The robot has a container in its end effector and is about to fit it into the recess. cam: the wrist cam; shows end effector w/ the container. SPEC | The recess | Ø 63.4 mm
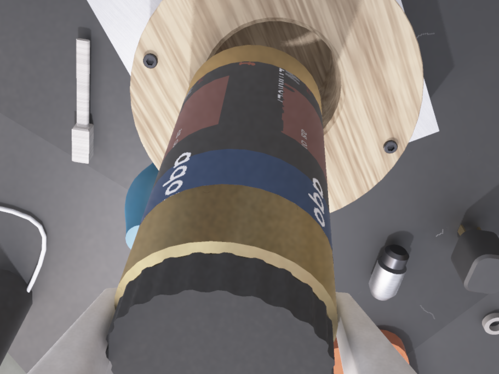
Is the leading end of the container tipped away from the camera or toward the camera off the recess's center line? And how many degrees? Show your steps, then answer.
If it were straight, the container would be seen about 22° from end-on
It's seen about 29° from end-on
Its tail end leans 29 - 22 = 7° away from the camera, so its leading end points toward the camera
Answer: 7° toward
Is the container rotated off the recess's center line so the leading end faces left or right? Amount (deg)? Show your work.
Leading end at (253, 107)
50 mm back along its center line: (244, 170)
If it were straight, that would be at (252, 157)
The difference has a component of 7.8 px left
At about 2.61 px/mm, that's 7.8 / 2.61 = 3.0 mm
Its tail end leans asin(3.0 / 50) = 3° that way, so its leading end points right
Answer: 3° right
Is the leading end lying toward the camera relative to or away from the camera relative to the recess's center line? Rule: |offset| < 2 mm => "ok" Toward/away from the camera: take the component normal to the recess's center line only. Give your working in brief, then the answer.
Leading end at (253, 107), recess at (272, 91)
Gap along the axis ≈ 5.4 mm
Pushed straight in, it lands at (253, 103)
Its miss has a component of 10.8 px away from the camera
Scale that way ≈ 2.03 px/mm
Offset = 10.8 / 2.03 = 5.3 mm
Answer: Away
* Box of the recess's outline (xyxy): [205, 22, 341, 152]
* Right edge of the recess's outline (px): (341, 89)
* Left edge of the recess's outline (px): (205, 94)
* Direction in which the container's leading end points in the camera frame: [0.10, -0.61, 0.79]
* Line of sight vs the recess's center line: 20°
